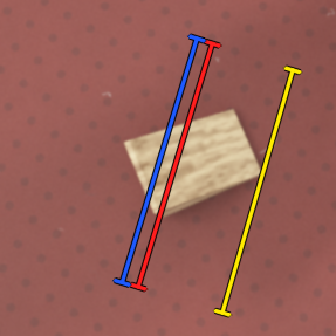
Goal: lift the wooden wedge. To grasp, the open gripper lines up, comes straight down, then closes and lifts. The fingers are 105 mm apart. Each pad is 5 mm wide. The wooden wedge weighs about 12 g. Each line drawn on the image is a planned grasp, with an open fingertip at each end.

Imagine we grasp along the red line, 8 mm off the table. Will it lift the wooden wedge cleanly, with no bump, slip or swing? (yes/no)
yes
